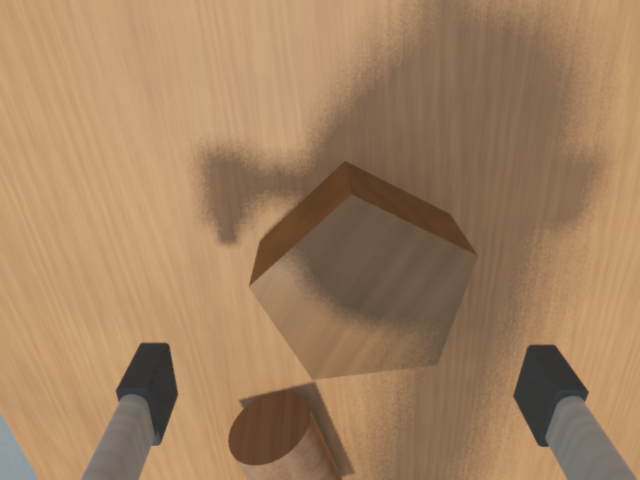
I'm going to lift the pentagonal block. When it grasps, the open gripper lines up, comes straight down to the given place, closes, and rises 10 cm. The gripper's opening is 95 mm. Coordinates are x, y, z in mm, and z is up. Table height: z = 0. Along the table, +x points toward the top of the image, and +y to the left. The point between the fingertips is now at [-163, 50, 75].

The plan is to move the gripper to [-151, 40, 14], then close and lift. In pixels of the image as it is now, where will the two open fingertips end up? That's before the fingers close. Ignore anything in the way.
[242, 230] and [488, 232]

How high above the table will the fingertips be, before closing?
14 mm

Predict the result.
It's held firmly, and lifts cleanly.

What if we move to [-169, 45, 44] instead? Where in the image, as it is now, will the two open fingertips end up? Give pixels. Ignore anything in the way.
[217, 318] and [494, 320]

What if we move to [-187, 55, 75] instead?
[169, 429] and [485, 430]
